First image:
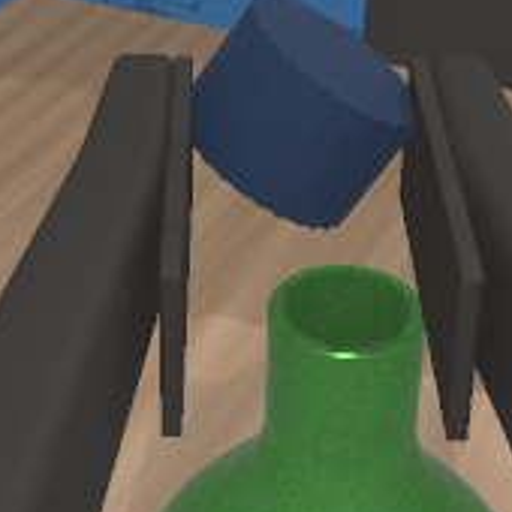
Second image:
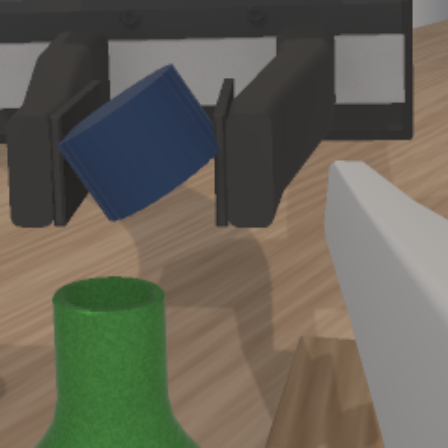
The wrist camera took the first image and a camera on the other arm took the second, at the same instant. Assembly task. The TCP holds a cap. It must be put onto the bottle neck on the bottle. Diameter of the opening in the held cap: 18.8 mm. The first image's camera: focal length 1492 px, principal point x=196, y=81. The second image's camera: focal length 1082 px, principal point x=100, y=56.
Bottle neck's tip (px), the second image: x=108, y=293
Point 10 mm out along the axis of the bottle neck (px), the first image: x=351, y=234
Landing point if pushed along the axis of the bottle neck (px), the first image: x=258, y=301
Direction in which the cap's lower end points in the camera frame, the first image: [-0.54, 0.76, 0.36]
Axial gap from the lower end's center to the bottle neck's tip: 19.0 mm
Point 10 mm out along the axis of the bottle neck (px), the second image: x=106, y=233

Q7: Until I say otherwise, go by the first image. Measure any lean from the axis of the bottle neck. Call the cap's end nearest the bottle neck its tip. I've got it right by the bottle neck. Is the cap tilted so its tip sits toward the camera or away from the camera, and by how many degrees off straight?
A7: Tip toward the camera, 5°
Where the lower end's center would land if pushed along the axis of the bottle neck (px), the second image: x=170, y=296
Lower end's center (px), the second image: x=166, y=179
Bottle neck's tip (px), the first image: x=346, y=307
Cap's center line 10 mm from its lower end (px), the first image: x=313, y=91
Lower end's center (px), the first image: x=262, y=159

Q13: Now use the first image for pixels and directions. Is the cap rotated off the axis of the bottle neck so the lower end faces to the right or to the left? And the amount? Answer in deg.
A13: 32 deg left

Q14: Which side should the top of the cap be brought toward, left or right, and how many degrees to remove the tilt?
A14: Left, 32°
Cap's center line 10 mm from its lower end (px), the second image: x=130, y=128

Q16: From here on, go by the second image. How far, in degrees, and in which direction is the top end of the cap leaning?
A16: 33° to the left

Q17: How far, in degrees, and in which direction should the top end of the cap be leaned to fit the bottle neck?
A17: 33° to the right
